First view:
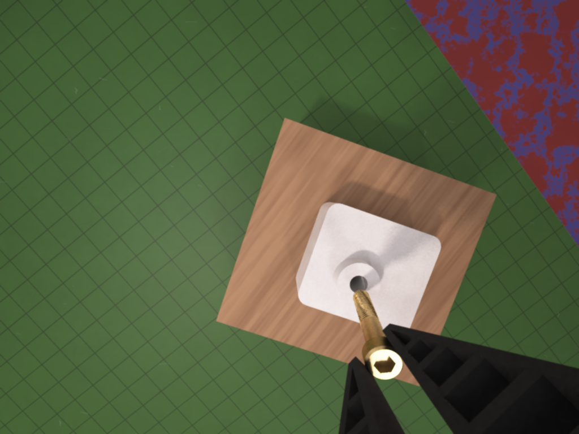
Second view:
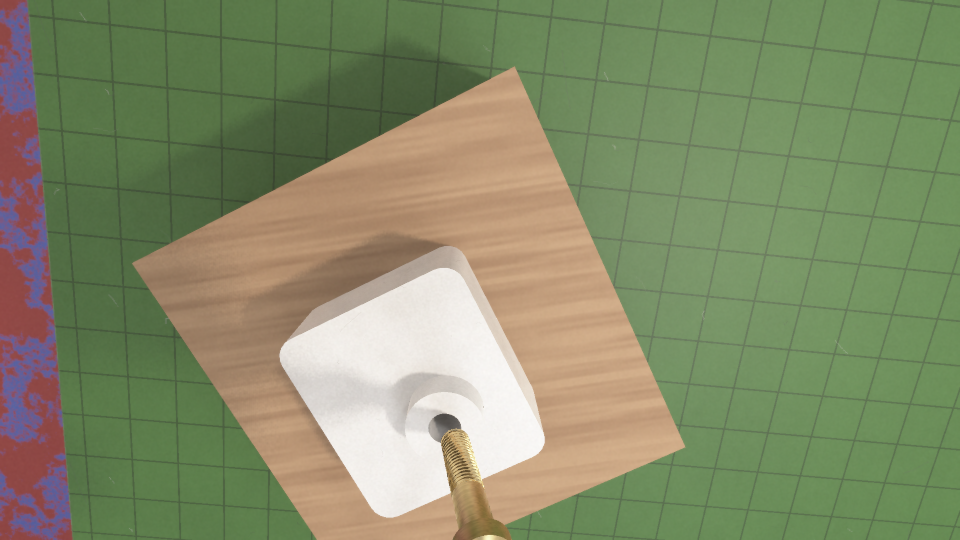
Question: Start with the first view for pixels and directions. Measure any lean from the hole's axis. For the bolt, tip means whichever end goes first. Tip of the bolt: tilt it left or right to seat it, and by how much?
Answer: Left by 6°
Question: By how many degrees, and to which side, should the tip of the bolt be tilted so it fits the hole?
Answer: 6° to the left
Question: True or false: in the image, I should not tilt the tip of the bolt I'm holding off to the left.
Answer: False
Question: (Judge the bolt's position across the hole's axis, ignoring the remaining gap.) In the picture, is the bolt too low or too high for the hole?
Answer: It's too low in the picture.
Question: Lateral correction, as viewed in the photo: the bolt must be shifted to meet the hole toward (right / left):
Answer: Right
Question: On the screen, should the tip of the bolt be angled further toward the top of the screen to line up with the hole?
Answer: No
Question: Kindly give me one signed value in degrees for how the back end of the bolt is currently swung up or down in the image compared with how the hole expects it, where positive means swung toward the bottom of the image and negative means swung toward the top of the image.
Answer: +6°
